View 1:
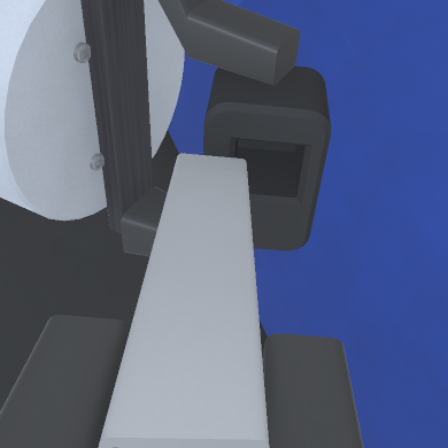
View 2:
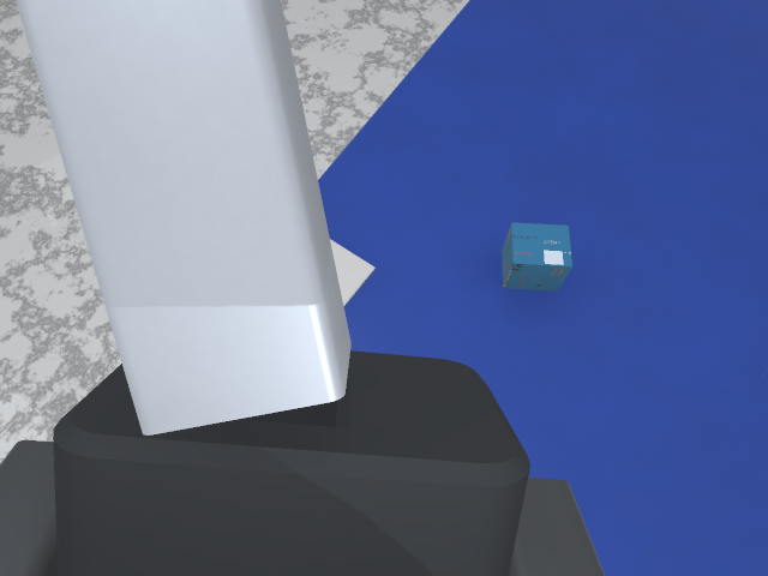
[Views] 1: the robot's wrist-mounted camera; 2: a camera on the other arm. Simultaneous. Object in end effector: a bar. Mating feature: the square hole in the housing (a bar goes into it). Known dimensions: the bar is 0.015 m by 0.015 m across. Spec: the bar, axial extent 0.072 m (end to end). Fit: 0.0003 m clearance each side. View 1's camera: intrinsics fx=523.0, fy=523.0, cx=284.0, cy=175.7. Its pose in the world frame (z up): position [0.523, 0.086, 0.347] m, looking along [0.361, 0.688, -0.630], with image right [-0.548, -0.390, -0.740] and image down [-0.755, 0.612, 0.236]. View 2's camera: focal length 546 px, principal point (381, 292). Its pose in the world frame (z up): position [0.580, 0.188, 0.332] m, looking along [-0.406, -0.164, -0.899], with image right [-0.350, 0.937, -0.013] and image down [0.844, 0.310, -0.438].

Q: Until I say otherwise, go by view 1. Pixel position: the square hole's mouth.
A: (267, 173)

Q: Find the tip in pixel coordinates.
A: (209, 187)

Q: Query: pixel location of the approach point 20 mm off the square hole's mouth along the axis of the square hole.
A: (264, 235)

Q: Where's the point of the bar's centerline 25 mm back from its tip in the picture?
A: (204, 244)

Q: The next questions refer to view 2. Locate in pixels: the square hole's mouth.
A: (266, 380)

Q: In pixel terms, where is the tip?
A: (261, 381)

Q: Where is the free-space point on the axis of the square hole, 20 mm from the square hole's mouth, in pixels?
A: (279, 195)

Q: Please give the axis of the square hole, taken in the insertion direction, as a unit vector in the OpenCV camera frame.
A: [-0.11, 0.96, 0.24]

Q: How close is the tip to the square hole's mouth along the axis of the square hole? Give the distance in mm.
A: 5.5 mm

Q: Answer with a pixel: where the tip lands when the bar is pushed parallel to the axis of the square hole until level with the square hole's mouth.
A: (257, 440)

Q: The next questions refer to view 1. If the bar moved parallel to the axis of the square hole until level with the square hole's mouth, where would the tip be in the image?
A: (212, 172)

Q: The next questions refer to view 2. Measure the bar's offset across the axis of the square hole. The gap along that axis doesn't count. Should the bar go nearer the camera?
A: No

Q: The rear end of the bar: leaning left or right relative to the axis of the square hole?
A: Left

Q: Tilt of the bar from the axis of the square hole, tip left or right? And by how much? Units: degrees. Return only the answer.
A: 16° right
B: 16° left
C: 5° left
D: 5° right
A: A

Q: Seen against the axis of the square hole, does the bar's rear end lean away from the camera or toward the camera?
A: Away

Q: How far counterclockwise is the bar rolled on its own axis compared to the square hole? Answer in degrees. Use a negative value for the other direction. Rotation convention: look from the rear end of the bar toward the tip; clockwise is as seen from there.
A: -2

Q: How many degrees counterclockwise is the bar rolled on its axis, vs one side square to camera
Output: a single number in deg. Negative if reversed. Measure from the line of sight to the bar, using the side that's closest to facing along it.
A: -15

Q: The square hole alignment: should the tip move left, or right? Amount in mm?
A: 0.5 mm right

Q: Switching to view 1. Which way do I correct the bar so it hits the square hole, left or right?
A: right
